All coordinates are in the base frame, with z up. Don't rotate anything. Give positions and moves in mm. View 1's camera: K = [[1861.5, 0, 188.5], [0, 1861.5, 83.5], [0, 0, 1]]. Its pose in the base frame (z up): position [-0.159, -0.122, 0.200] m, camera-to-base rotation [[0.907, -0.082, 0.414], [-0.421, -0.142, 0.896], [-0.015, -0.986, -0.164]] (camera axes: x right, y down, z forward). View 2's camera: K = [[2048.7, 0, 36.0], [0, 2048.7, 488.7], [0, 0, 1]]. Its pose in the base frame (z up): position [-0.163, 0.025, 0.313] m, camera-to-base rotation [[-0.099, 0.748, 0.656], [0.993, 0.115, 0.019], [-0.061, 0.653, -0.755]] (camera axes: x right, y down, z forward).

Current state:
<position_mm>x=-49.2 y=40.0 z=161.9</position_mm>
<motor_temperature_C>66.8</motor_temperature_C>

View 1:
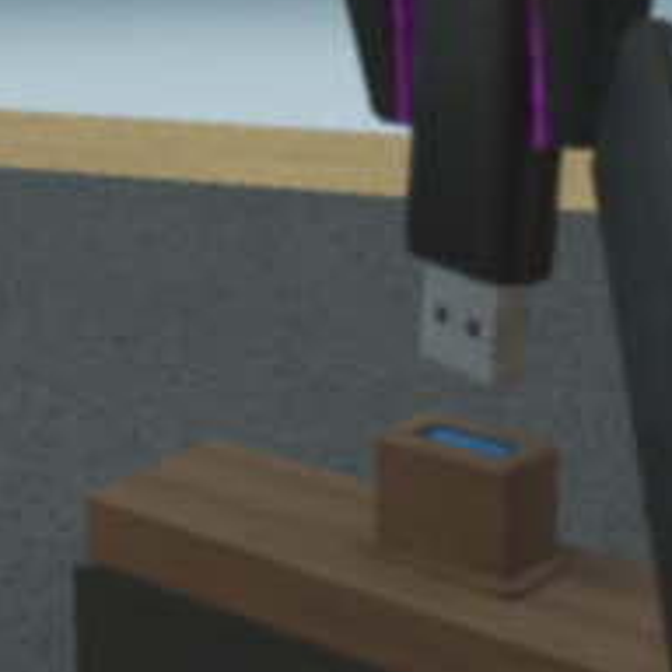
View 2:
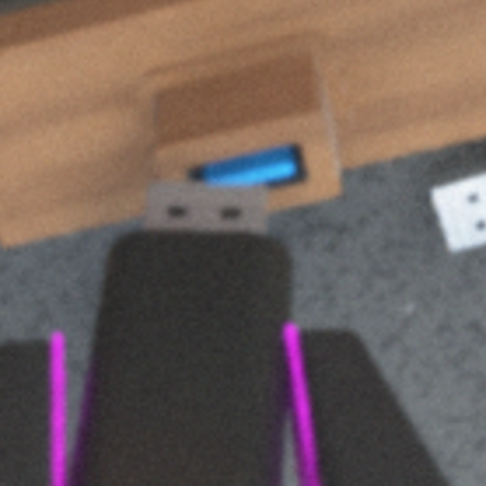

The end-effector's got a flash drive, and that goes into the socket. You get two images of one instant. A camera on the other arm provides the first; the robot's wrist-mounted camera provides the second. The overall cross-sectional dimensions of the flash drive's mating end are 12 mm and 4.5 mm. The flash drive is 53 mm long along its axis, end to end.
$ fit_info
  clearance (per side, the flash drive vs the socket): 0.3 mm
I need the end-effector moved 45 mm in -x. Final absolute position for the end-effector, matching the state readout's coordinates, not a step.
x=-94.2 y=40.0 z=161.9
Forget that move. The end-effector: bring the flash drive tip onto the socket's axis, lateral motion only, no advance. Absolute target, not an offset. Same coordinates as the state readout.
x=-46.5 y=44.7 z=161.9
